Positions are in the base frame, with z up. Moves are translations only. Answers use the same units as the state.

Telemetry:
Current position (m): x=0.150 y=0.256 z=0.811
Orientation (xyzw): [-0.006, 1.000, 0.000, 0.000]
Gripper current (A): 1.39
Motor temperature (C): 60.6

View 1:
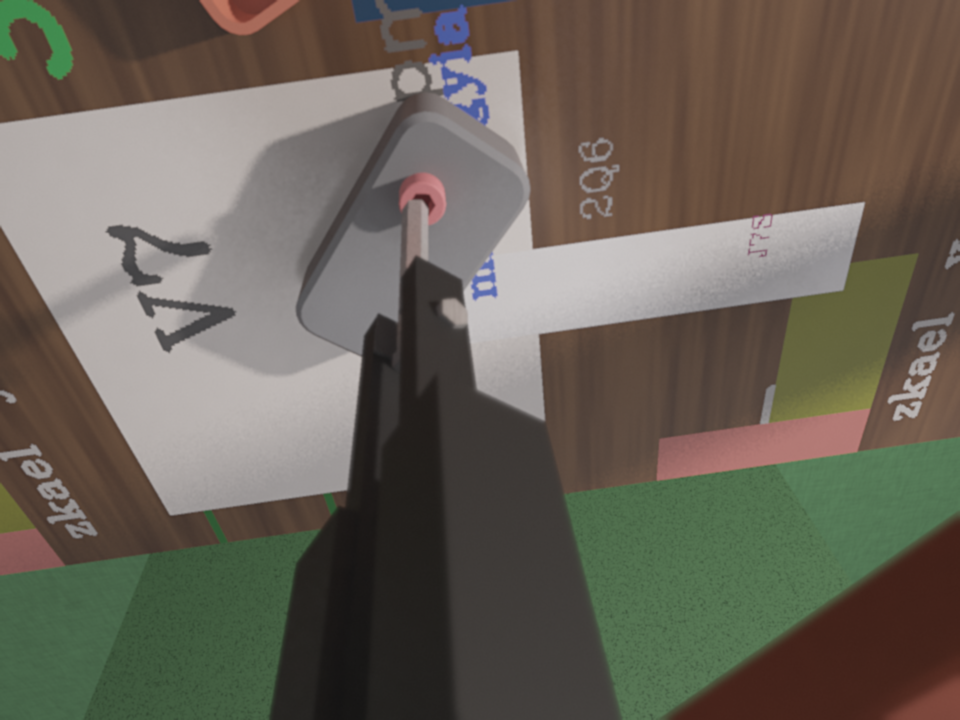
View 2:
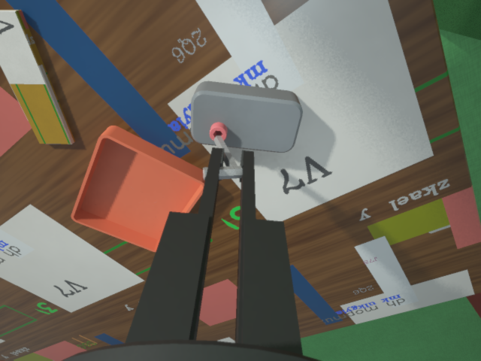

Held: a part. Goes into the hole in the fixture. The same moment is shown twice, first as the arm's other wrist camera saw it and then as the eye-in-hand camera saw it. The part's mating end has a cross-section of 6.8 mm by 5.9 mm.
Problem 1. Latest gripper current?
1.39 A
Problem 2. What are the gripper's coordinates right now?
x=0.150 y=0.256 z=0.811
